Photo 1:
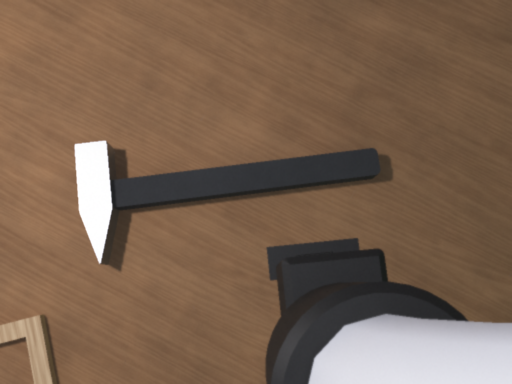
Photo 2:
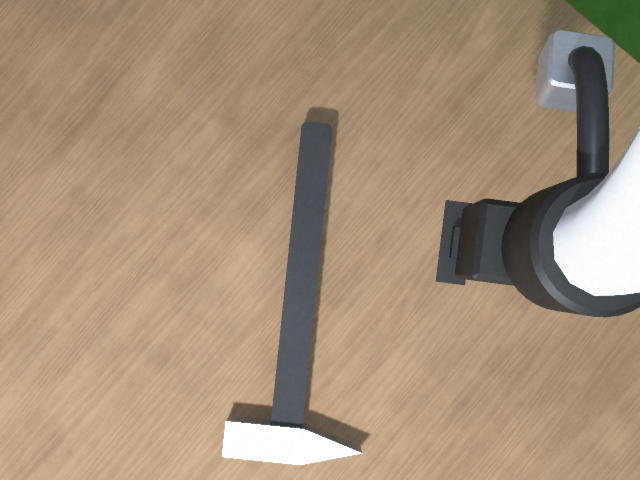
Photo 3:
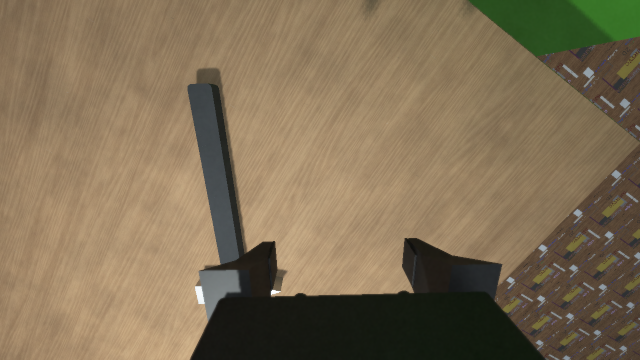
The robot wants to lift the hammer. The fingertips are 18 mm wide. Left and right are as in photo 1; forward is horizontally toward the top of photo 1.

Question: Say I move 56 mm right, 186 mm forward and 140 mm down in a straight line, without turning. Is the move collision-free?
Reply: Yes.
